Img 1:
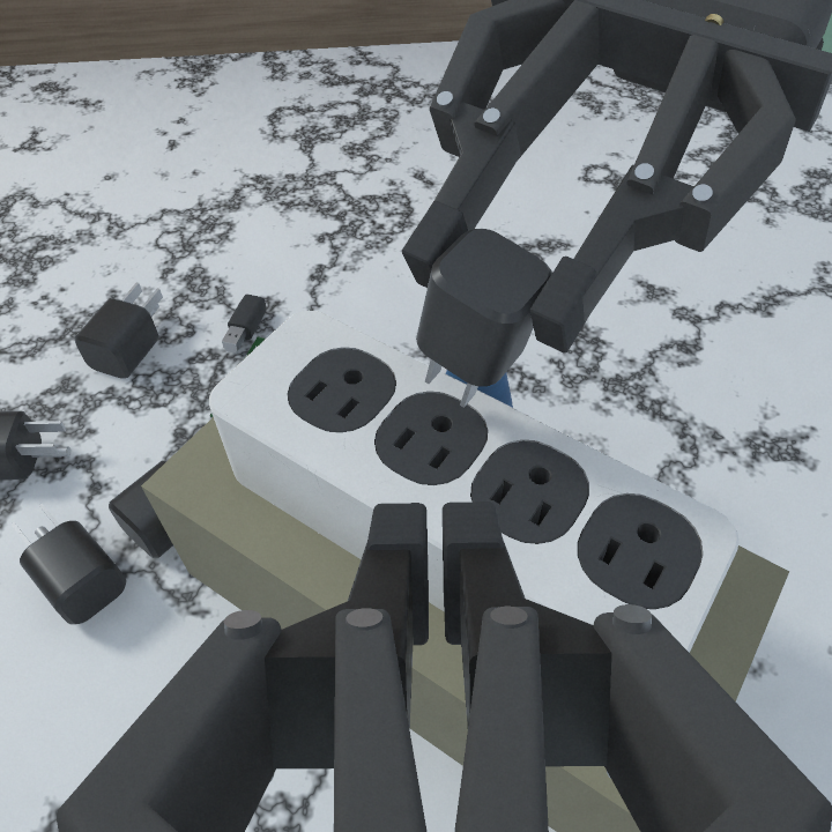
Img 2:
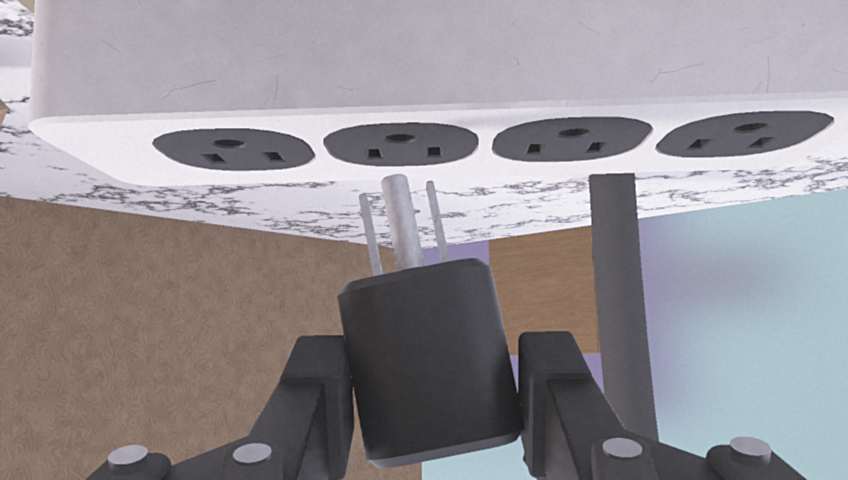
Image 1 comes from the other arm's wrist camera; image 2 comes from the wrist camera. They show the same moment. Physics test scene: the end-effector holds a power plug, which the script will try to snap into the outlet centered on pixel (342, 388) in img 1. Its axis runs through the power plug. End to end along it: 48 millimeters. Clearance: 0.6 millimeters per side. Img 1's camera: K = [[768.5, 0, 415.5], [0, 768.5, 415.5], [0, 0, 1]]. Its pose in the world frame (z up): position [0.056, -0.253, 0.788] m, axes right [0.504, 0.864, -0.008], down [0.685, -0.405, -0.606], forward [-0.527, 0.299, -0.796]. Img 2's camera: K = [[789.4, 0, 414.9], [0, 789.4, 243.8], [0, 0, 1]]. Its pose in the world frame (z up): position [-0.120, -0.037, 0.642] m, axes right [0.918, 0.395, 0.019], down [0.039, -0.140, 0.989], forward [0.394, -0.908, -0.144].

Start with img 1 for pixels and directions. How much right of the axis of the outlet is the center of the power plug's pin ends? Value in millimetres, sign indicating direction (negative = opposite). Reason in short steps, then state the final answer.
Tip at (459, 377), outlet at (342, 388)
Gap along the axis ≈ 11.3 mm
Pushed straight in, it lands at (457, 401)
Its miss has a component of 115.1 px right
Scale that way ≈ 3.17 px/mm
Offset = 115.1 / 3.17 = 36.3 mm
Answer: 36.3

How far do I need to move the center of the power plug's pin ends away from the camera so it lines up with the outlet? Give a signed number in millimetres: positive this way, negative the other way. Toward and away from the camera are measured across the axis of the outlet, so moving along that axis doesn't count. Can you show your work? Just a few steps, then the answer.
Img 1: tip at (459, 377), outlet at (342, 388)
Img 2: tip at (395, 184), outlet at (237, 151)
Let g be the gap along the axis, d the offset away from img 1's camera, and s the offset to the right in img 1
s ≈ 36.3 mm
In img 1 it looks -1.5 mm out along the axis: 0.64 g + 0.76 d - 0.09 s = -1.5
In img 2 it looks 4.8 mm out along the axis: 0.97 g - 0.16 d - 0.2 s = 4.8
Solving: g = 11.3 mm, d = -7.2 mm
Answer: 7.2

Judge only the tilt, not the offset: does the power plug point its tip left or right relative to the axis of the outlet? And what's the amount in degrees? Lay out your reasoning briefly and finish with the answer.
Tip at (459, 377)
30 mm back along its center line: (479, 314)
If it were straight, that would be at (463, 306)
The difference has a component of 15.6 px right
At about 3.7 px/mm, that's 15.6 / 3.7 = 4.2 mm
Its back end leans asin(4.2 / 30) = 8° that way, so its tip points left
Answer: Left, 8°
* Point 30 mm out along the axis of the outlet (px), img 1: (333, 321)
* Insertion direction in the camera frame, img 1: [0.01, 0.61, 0.80]
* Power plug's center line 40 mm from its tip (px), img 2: (438, 403)
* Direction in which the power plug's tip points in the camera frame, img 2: [-0.19, -0.97, 0.15]
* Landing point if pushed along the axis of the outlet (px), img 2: (394, 124)

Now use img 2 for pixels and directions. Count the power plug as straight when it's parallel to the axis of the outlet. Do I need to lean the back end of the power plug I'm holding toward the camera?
No.

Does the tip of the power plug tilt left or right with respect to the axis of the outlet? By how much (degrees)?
Left, 10°

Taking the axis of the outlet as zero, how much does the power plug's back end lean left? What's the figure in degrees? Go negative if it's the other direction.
-10
